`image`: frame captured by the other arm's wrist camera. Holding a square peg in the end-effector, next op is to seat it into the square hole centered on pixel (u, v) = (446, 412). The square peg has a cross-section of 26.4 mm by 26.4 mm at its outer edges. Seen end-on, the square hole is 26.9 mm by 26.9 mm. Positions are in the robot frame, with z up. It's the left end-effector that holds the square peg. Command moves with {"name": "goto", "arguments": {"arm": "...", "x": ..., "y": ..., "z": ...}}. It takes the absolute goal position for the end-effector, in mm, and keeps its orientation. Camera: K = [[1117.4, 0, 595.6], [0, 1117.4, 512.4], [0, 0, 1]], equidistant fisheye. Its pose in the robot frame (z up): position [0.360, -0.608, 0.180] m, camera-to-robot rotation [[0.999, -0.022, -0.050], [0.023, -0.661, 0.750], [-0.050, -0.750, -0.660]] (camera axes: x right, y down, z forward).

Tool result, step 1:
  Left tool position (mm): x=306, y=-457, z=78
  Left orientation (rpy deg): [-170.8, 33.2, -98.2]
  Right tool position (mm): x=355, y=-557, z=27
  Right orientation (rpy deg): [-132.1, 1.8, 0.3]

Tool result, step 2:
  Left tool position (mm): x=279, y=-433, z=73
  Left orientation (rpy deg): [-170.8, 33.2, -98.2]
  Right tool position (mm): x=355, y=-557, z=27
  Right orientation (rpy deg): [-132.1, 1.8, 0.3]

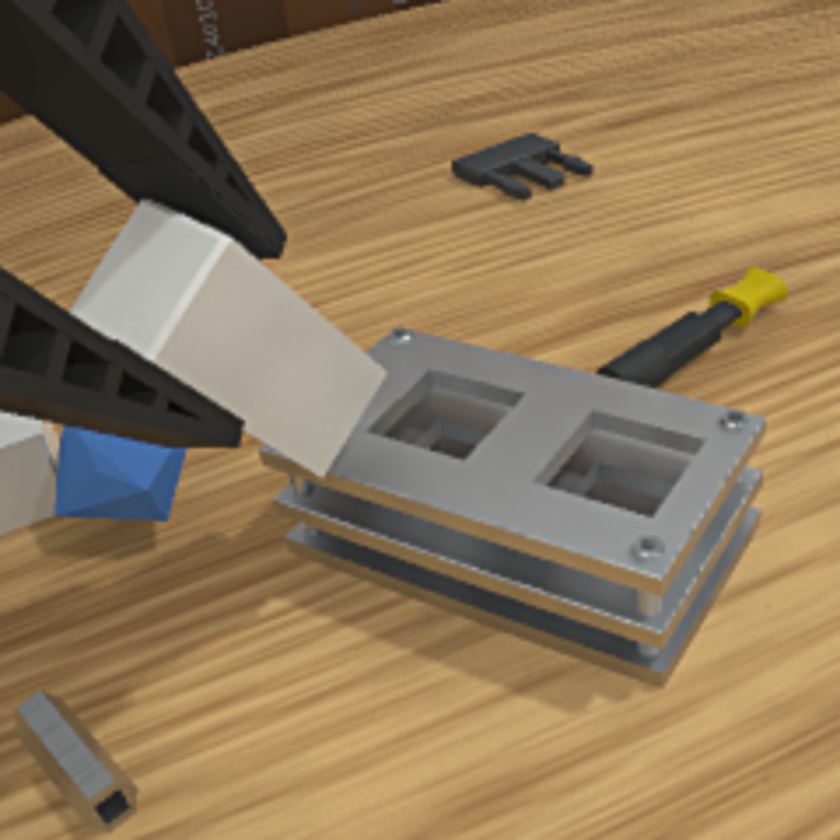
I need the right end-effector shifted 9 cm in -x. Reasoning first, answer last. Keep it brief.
Now at x=355, y=-557, z=27
Move by x=-90, y=0, z=0
x: 355 - 90 = 265
y: -557 + 0 = -557
z: 27 + 0 = 27
Final answer: {"name": "goto", "arguments": {"arm": "right", "x": 265, "y": -557, "z": 27}}
